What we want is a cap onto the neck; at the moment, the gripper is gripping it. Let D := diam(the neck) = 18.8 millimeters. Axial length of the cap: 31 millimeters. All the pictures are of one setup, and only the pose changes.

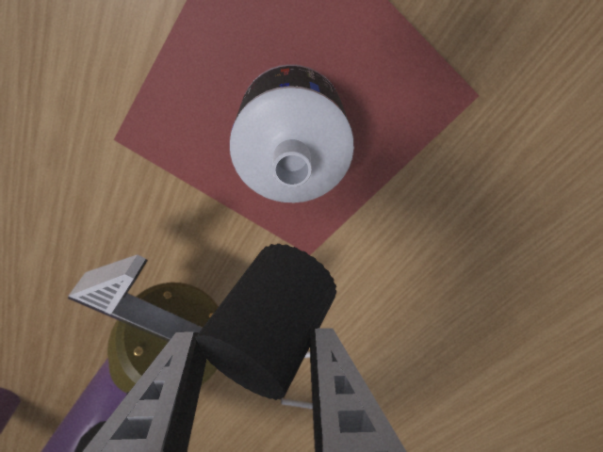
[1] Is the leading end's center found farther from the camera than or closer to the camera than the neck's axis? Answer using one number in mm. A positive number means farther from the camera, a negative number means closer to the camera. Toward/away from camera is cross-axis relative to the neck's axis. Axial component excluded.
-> -2.8
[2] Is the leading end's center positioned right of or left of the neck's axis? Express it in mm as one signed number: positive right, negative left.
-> 1.2
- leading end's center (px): [296, 275]

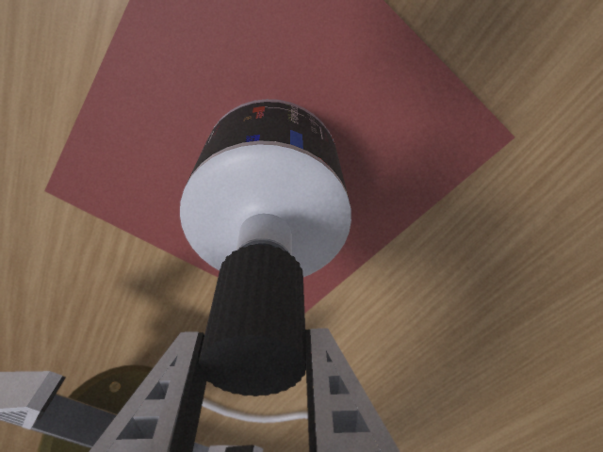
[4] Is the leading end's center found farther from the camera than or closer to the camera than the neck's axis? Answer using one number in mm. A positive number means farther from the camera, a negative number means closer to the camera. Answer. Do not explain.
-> 0.0
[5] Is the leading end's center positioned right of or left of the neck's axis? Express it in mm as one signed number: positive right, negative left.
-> 0.0
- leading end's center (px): [261, 276]

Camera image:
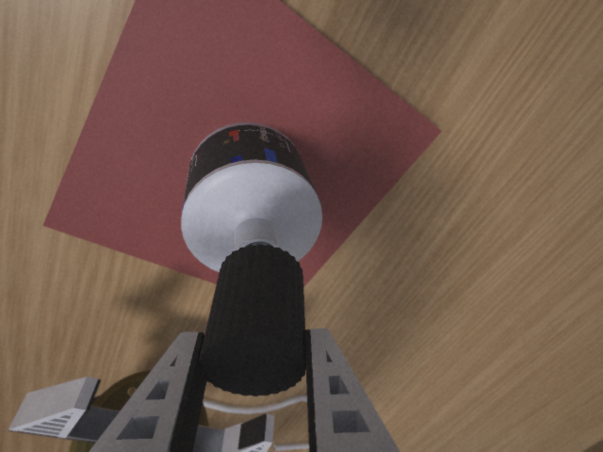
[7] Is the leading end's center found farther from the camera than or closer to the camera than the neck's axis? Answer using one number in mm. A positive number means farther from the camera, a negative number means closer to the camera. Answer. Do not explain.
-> -17.8
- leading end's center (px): [261, 276]
